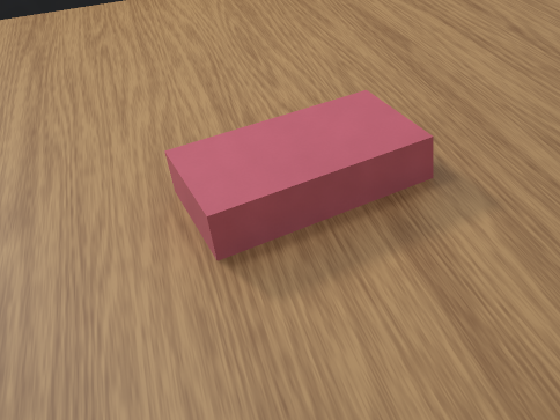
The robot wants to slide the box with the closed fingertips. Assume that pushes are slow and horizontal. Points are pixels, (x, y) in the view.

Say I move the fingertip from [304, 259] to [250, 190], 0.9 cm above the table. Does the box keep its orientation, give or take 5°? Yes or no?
No
